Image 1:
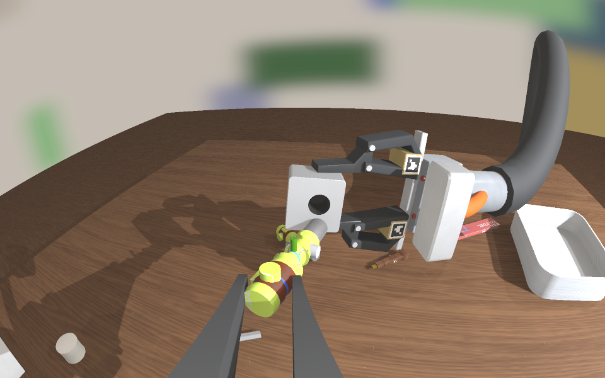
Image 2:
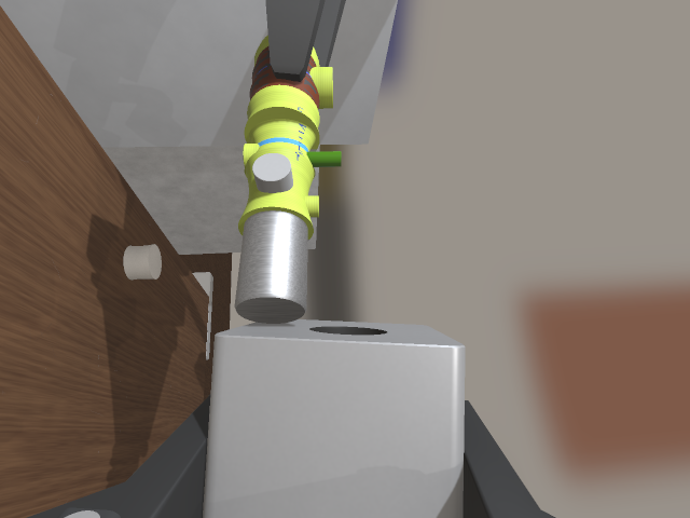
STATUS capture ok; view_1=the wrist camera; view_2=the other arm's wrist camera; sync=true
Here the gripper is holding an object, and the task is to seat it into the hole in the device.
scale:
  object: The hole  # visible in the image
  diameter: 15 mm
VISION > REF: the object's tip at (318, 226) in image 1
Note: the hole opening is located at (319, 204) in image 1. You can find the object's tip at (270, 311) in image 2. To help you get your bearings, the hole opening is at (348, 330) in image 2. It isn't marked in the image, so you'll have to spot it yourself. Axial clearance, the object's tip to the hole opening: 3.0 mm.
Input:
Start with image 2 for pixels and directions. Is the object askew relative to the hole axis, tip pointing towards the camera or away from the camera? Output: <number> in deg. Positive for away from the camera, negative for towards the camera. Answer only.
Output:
-26
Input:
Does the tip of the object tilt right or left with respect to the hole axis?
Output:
right
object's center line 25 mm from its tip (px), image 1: (303, 245)
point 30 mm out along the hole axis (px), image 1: (323, 225)
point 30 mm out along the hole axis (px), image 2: (354, 177)
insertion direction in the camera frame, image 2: [-0.04, 1.00, -0.08]
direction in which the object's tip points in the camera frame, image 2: [0.03, 0.86, -0.51]
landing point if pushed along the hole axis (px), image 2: (270, 327)
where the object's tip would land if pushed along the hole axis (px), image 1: (318, 224)
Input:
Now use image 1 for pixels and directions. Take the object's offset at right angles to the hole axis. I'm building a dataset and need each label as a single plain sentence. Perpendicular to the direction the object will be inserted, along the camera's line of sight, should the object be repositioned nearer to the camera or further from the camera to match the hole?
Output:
It should be repositioned nearer to the camera.
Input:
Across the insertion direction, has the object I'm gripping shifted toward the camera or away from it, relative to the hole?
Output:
It has shifted away from the camera.
